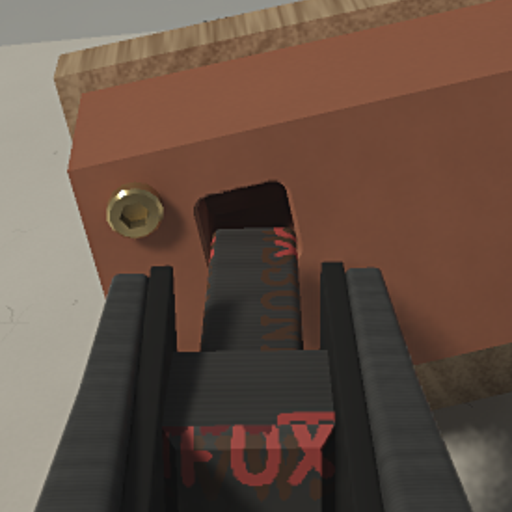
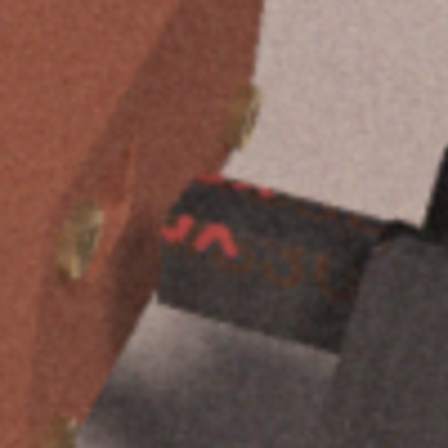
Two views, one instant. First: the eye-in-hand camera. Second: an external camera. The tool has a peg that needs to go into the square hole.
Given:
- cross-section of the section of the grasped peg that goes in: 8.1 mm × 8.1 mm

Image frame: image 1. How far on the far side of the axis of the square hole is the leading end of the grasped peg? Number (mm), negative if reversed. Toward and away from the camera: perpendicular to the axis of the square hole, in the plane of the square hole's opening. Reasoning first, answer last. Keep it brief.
Image 1: leading end at (255, 266), square hole at (248, 229)
Image 2: leading end at (182, 237), square hole at (111, 207)
Let g be the gap along the axis, d the offset away from image 1's camera, and s the offset to the right in image 1
s ≈ 0.0 mm
In image 1 it looks 3.6 mm out along the axis: 0.52 g + 0.85 d = 3.6
In image 2 it looks 5.6 mm out along the axis: 0.98 g + 0.13 d + 0.16 s = 5.6
Solving: g = 5.6 mm, d = 0.8 mm
So: 0.8
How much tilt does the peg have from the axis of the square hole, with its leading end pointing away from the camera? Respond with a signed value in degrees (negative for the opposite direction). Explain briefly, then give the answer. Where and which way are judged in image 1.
If it were straight, the peg would be seen about 33° from end-on
It's seen about 28° from end-on
Its tail end leans 33 - 28 = 5° toward the camera, so its leading end points away from the camera
So: 5
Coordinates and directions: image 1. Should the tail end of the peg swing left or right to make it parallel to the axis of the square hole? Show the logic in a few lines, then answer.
Leading end at (255, 266)
30 mm back along its center line: (250, 481)
If it were straight, that would be at (293, 510)
The difference has a component of 37.8 px left
At about 14.59 px/mm, that's 37.8 / 14.59 = 2.6 mm
Its tail end leans asin(2.6 / 30) = 5° that way, so its leading end points right
So: Right
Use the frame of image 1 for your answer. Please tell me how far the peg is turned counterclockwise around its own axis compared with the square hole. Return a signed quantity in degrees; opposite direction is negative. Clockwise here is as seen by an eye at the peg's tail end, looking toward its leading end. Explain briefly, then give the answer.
Across its leading end, its midline runs from (213, 267) to (296, 266)
Matched to the square hole, that would run from (214, 274) to (295, 259)
So it's rolled about 11° clockwise
So: -11
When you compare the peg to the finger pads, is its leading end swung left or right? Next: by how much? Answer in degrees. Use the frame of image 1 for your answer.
Right, 2 degrees
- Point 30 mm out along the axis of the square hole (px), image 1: (282, 442)
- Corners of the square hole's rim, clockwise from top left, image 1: (194, 200), (284, 180), (301, 257), (214, 277)
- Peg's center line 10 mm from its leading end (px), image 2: (309, 272)
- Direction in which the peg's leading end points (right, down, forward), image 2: [-0.90, -0.26, 0.36]
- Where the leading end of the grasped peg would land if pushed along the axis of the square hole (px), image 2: (110, 215)
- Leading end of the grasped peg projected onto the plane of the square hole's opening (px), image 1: (250, 236)
